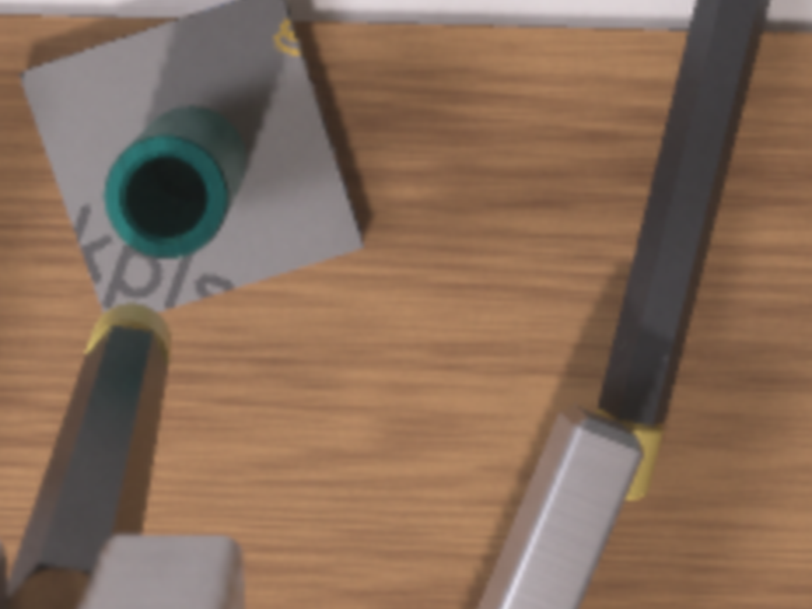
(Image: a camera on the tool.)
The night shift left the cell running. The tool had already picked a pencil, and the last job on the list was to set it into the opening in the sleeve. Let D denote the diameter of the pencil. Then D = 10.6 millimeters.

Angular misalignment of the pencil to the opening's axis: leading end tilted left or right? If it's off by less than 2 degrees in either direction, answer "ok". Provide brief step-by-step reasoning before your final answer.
Leading end at [132, 340]
50 mm back along its center line: [105, 448]
If it were straight, that would be at [72, 449]
The difference has a component of 32.6 px right
At about 9.3 px/mm, that's 32.6 / 9.3 = 3.5 mm
Its back end leans asin(3.5 / 50) = 4° that way, so its leading end points left
So: left
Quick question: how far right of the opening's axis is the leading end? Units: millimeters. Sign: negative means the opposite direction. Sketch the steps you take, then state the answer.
Leading end at [132, 340], opening at [165, 197]
Gap along the axis ≈ 4.3 mm
Pushed straight in, it lands at [136, 333]
Its miss has a component of 31.3 px left
Scale that way ≈ 7.43 px/mm
Offset = 31.3 / 7.43 = 4.2 mm
So: -4.2
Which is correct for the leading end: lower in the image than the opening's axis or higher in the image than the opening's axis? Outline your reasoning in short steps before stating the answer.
Leading end at [132, 340], opening at [165, 197]
Gap along the axis ≈ 4.3 mm
Pushed straight in, it lands at [136, 333]
Its miss has a component of 135.8 px down in the image
Scale that way ≈ 7.33 px/mm
Offset = 135.8 / 7.33 = 18.5 mm
So: lower
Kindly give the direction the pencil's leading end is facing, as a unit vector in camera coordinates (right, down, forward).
[-0.01, -0.20, 0.98]
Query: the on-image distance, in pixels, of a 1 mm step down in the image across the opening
7.4
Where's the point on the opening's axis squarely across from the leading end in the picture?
[162, 203]
